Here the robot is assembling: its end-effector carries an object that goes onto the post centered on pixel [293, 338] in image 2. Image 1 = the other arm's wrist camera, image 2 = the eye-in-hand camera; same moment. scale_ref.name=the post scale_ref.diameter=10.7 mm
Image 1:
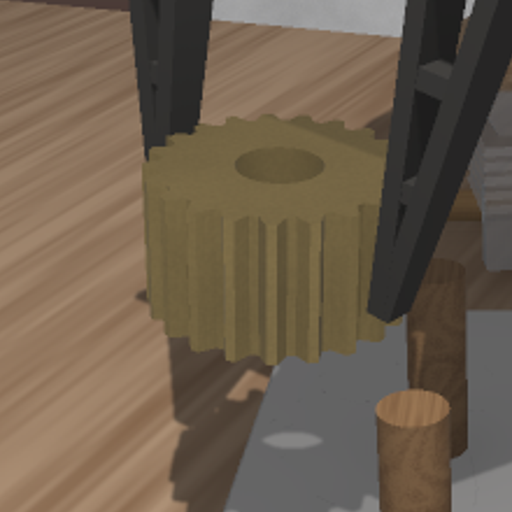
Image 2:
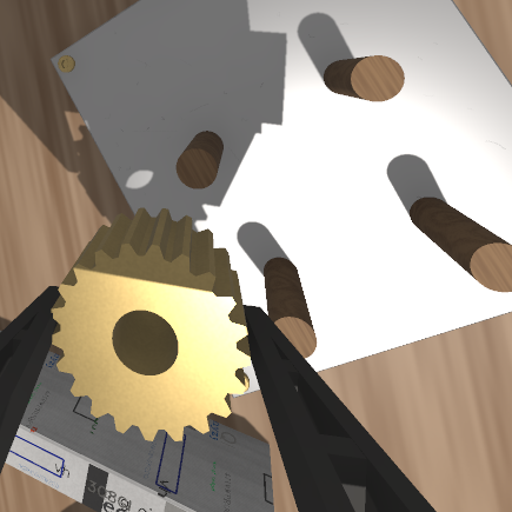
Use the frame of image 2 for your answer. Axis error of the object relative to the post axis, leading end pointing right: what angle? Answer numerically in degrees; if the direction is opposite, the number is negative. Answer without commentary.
-5
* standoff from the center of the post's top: 5.1 mm
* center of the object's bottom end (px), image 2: (156, 286)
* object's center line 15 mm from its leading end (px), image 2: (149, 319)
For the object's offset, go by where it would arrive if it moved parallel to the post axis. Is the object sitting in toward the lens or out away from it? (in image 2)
in
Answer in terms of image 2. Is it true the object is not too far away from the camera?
Yes
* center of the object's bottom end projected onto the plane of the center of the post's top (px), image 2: (160, 277)
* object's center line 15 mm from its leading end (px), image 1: (279, 212)
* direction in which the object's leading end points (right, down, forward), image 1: [-0.05, 0.89, 0.45]
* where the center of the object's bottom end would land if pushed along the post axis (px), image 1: (281, 325)
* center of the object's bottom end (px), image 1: (279, 296)
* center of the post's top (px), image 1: (412, 408)
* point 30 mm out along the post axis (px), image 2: (312, 439)
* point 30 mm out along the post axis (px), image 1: (407, 216)
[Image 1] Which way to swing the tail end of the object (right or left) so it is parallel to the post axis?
left
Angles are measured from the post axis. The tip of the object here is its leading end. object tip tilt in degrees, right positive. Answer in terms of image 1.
-4
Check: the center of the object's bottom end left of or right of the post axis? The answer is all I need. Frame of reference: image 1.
left
